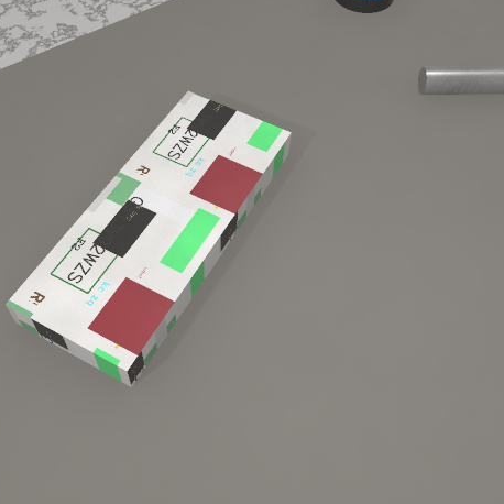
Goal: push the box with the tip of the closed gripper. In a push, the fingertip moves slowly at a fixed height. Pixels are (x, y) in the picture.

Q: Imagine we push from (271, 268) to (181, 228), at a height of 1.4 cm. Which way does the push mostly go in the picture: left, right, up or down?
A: left

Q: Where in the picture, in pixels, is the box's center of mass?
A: (163, 220)

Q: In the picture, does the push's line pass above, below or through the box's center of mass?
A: Through it

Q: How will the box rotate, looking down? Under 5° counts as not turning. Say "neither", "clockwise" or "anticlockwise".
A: neither
